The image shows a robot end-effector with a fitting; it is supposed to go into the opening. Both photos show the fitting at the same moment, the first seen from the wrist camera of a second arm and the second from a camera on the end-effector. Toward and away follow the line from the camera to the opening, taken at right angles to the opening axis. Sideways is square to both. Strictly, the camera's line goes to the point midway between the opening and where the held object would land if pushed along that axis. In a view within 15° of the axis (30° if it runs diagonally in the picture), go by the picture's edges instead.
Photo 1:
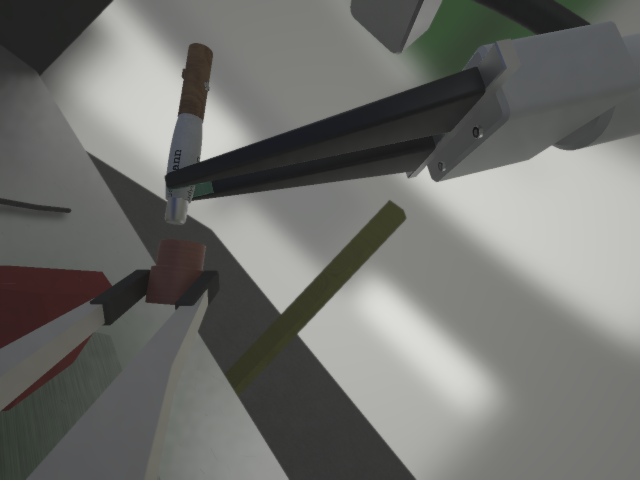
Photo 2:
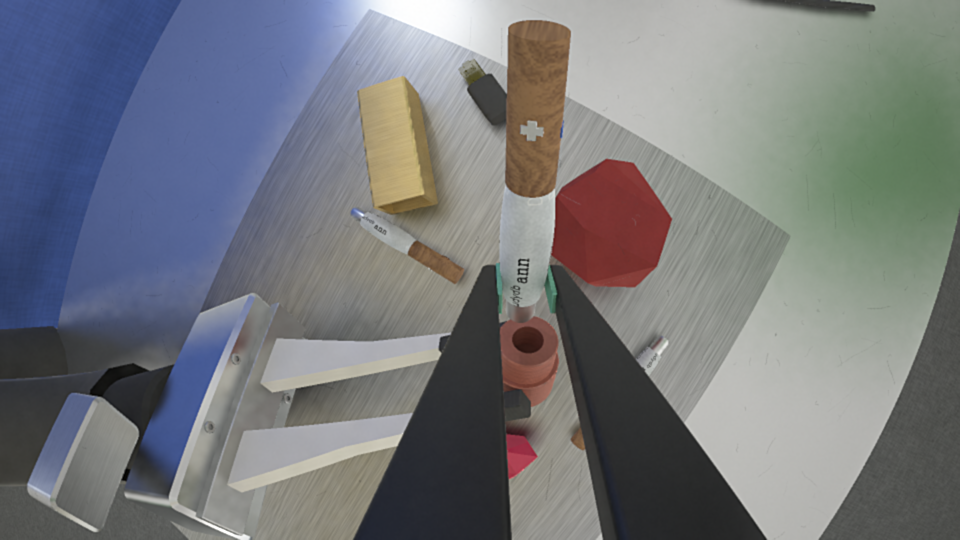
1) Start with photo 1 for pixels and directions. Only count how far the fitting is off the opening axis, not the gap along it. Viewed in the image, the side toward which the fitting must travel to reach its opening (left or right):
Right
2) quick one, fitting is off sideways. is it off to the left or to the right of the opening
to the left
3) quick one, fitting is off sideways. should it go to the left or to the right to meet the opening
to the right
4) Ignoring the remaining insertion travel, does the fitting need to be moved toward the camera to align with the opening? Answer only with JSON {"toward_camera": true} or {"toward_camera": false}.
{"toward_camera": false}
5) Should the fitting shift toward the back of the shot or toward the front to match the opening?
Toward the back
